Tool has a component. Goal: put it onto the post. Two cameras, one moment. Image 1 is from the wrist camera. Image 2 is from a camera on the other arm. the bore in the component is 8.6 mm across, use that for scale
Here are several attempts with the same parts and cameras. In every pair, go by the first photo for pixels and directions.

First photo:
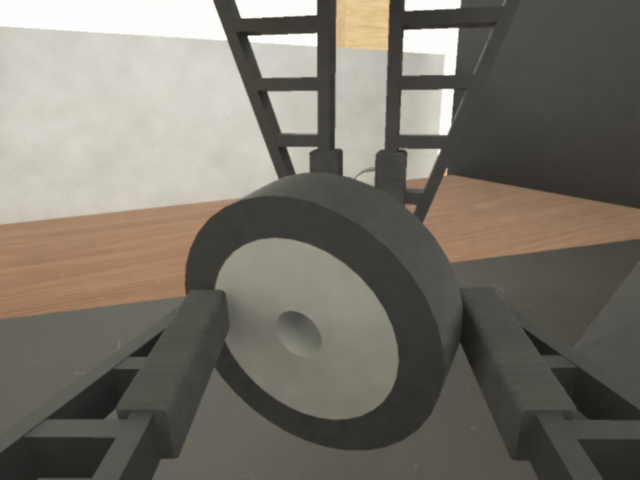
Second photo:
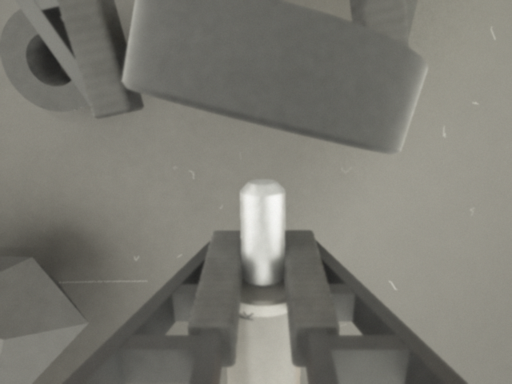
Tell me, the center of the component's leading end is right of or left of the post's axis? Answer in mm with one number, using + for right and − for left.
0.0
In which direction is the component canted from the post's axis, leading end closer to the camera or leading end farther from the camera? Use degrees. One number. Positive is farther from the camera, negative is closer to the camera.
-6.9
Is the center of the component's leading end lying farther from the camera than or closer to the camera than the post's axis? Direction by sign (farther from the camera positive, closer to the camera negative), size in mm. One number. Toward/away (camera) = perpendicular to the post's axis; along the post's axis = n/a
0.0
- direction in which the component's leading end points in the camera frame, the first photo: [0.46, -0.39, 0.80]

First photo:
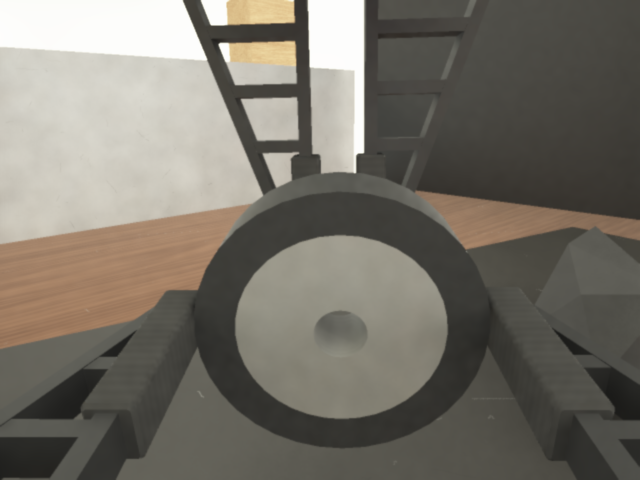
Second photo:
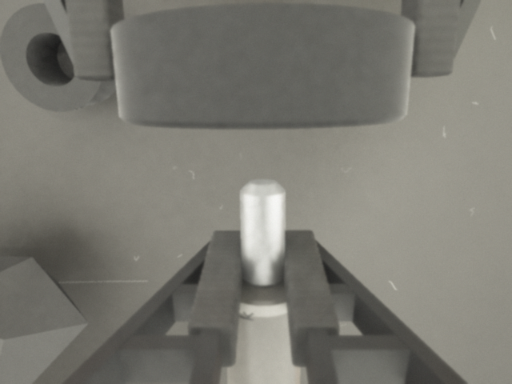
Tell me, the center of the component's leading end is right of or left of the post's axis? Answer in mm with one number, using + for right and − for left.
0.0
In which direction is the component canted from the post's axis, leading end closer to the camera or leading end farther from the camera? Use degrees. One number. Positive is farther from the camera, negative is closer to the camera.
0.0
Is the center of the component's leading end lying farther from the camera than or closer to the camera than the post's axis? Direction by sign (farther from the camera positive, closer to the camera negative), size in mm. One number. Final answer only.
0.0
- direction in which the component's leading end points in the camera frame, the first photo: [0.03, -0.36, 0.93]

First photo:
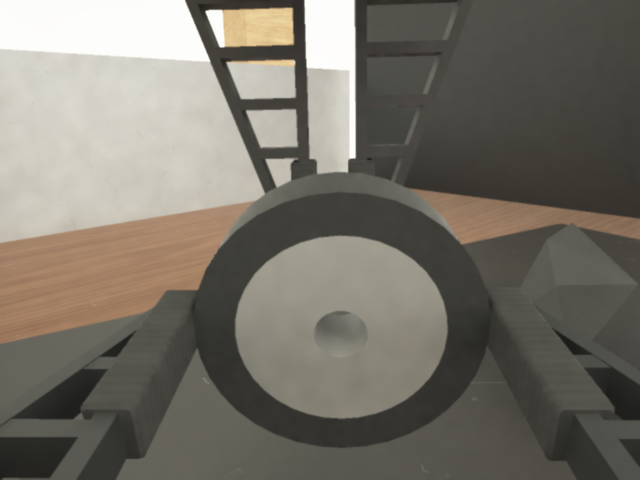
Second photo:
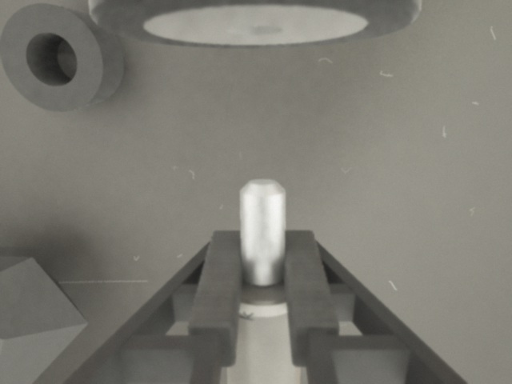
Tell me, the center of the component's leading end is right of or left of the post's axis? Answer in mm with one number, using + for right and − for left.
1.0
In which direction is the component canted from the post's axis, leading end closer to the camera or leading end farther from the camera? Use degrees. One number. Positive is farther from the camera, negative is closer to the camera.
0.0
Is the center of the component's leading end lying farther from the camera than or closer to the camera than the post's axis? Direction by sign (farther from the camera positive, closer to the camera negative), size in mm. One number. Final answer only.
-4.2
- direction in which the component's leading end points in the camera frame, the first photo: [0.02, -0.37, 0.93]

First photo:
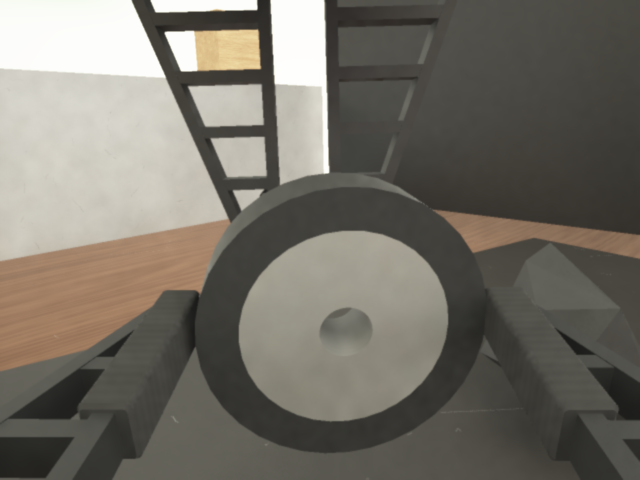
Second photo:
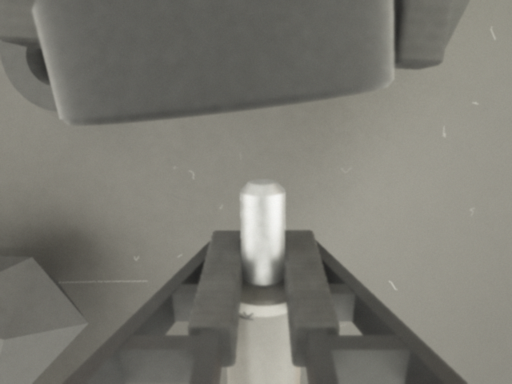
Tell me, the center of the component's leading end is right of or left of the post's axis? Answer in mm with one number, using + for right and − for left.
5.1
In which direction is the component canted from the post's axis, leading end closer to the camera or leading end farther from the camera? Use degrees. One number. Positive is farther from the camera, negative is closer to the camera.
1.8
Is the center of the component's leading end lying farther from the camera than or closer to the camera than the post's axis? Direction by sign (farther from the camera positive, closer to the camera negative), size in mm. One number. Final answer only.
-7.8
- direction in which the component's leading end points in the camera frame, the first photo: [-0.13, -0.30, 0.94]

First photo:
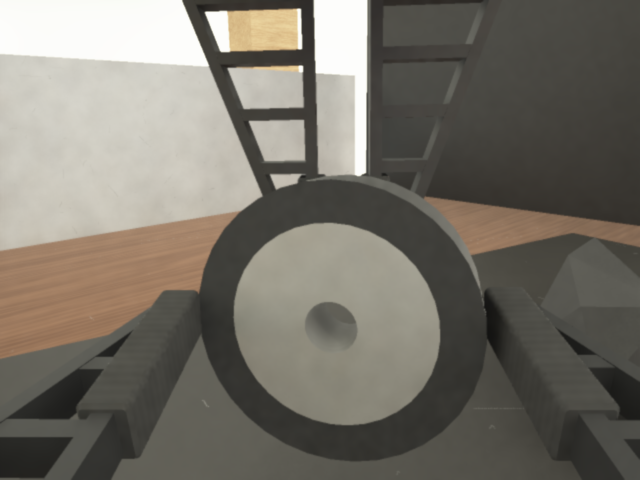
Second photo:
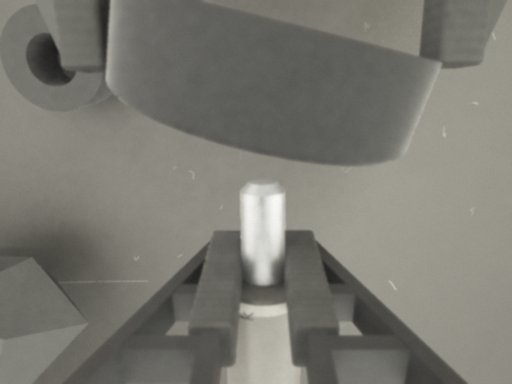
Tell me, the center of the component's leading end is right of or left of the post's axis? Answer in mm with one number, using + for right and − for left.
0.5
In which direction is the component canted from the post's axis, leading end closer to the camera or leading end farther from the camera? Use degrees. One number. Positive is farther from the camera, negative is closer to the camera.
10.3
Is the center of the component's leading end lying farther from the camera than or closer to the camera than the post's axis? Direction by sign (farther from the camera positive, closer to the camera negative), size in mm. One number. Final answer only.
-4.0
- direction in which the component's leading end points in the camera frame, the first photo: [0.27, -0.19, 0.94]
